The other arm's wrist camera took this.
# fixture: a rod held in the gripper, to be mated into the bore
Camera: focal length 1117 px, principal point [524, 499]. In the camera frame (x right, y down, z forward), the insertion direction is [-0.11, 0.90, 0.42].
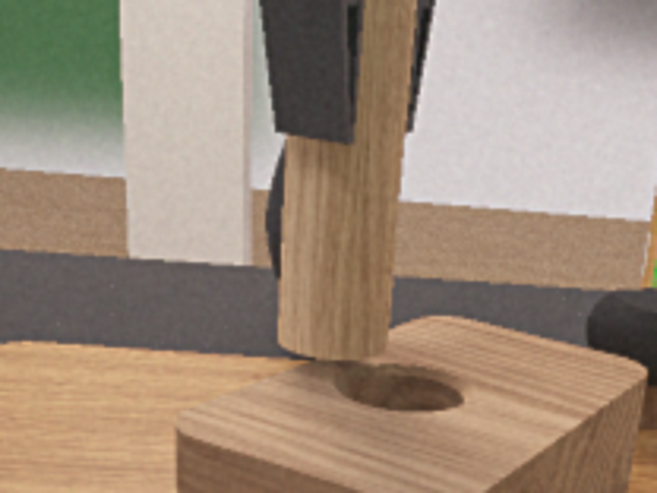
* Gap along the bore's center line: 5.7 mm
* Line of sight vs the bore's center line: 70°

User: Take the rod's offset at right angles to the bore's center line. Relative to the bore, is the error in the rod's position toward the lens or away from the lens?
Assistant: Away from the lens

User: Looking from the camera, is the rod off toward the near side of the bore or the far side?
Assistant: Far side

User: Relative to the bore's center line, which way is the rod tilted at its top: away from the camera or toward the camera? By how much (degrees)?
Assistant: 0°
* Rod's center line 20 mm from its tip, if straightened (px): [336, 255]

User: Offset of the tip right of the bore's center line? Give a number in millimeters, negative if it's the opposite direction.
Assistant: -16.5

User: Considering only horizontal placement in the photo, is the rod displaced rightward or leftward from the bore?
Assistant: It's displaced leftward.
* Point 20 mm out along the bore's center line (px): [410, 299]
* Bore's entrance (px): [404, 386]
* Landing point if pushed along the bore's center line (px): [332, 366]

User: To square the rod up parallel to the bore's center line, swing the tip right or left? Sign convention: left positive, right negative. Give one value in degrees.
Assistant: -1
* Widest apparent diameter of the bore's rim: 122 px
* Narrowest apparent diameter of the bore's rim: 41 px
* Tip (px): [333, 342]
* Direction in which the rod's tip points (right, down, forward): [-0.13, 0.90, 0.41]
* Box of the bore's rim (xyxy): [342, 366, 464, 408]
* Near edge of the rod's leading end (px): [330, 359]
